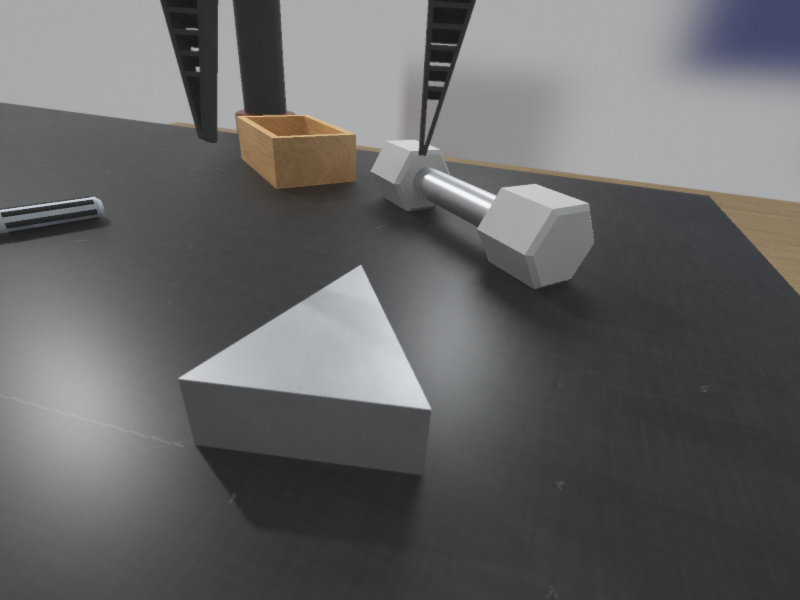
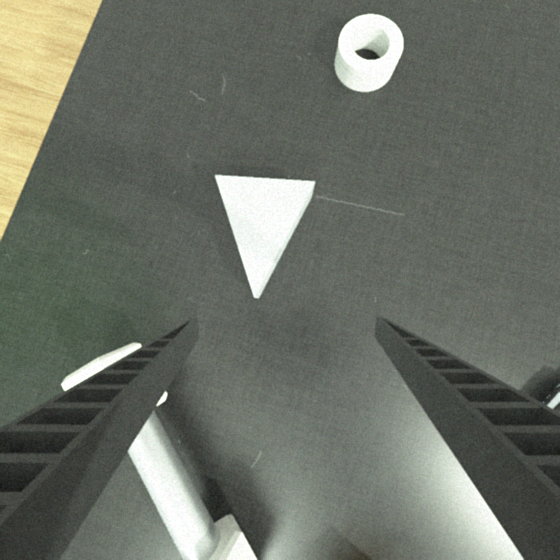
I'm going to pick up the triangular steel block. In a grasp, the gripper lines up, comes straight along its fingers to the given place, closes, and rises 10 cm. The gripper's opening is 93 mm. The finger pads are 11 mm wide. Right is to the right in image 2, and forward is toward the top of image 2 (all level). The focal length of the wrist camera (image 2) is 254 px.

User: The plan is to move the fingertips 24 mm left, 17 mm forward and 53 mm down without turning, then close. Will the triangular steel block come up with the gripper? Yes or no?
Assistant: No

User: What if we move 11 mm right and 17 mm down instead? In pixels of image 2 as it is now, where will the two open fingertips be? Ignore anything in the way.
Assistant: (226, 325) and (383, 324)

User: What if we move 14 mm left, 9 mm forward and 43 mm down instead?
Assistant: (199, 309) and (332, 307)

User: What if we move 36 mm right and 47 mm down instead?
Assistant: (270, 321) and (402, 320)

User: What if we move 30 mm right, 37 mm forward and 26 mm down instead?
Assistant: (260, 266) and (406, 264)

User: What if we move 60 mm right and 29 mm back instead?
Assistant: (312, 385) and (496, 384)

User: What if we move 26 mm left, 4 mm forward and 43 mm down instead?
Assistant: (182, 316) and (315, 315)

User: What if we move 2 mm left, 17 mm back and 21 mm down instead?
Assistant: (205, 352) and (359, 352)

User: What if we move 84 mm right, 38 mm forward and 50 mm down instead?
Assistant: (337, 269) and (466, 267)
